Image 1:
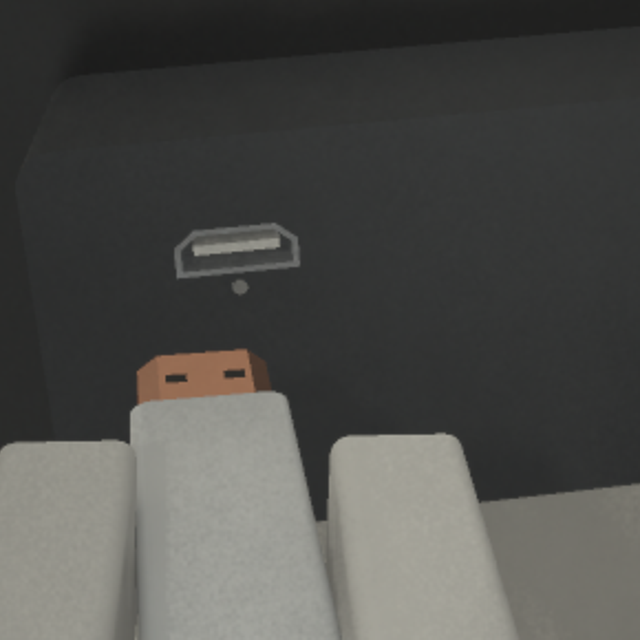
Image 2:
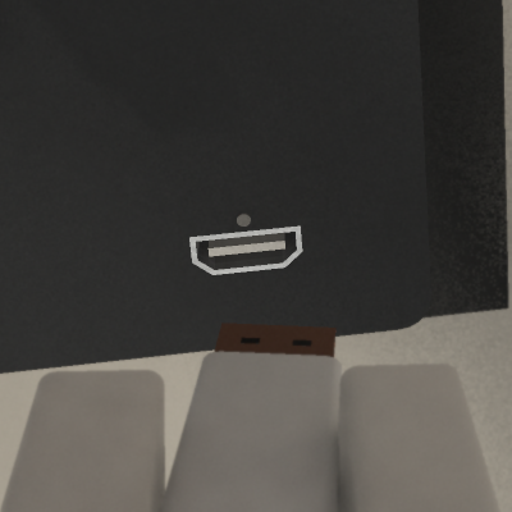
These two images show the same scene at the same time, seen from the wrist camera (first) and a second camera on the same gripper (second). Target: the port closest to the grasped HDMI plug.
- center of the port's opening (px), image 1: (236, 249)
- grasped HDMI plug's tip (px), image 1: (201, 368)
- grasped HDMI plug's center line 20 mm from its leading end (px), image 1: (219, 500)
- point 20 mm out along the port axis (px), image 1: (237, 330)
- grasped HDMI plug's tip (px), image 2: (278, 341)
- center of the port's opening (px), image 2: (247, 251)
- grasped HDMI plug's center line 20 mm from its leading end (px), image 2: (263, 437)
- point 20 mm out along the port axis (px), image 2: (246, 331)
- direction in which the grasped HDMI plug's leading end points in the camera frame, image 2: [0.01, -0.20, 0.98]
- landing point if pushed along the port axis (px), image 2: (274, 240)
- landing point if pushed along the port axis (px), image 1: (206, 262)
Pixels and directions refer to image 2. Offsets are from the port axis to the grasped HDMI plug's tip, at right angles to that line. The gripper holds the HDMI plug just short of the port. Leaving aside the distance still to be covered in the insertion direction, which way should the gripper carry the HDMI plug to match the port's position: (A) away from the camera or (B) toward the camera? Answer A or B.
A
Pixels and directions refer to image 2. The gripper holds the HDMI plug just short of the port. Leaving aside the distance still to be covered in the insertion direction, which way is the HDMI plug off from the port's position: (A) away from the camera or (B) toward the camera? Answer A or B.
B
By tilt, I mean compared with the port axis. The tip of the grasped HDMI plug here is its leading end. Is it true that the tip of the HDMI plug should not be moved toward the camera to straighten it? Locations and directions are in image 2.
No
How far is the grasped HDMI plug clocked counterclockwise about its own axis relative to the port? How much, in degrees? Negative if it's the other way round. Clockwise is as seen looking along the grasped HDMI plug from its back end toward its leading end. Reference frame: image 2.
-6
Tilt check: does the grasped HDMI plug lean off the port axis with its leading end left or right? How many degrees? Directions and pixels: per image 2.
right, 6°
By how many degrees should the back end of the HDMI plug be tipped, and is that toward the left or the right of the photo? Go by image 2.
6°, toward the right.
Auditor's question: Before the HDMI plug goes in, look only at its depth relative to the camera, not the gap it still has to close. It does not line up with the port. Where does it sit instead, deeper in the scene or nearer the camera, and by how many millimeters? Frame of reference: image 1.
Deeper in the scene, 1.8 mm
